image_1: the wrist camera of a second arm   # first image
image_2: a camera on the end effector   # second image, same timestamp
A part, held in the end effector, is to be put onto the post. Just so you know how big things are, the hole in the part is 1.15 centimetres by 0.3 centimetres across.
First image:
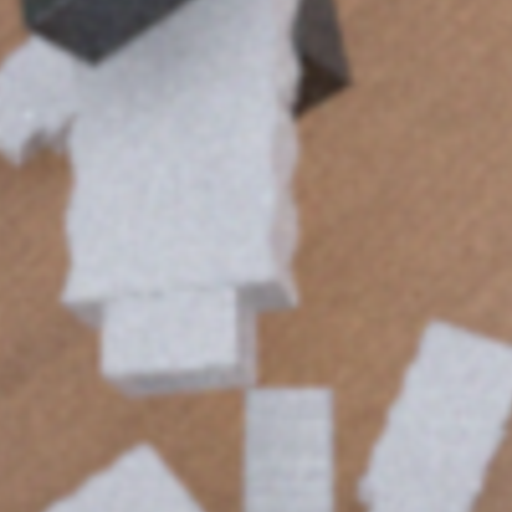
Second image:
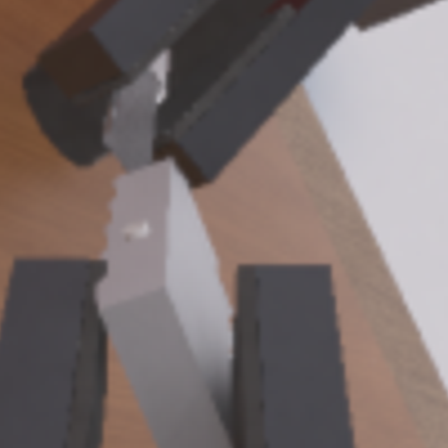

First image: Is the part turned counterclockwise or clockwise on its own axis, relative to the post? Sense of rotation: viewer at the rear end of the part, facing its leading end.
Clockwise

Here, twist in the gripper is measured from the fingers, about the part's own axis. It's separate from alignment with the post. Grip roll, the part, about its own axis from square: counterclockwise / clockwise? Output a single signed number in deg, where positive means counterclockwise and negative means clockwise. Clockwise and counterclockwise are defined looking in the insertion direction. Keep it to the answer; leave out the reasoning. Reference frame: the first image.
22.2
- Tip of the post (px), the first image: (288, 391)
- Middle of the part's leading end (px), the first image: (179, 381)
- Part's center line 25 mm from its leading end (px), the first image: (183, 192)
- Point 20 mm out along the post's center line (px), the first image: (289, 239)
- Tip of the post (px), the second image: (126, 159)
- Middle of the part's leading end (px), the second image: (174, 224)
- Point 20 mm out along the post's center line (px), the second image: (120, 199)
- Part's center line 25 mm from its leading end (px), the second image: (172, 282)
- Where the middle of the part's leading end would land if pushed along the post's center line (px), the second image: (174, 221)
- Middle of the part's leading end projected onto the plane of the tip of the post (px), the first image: (179, 392)
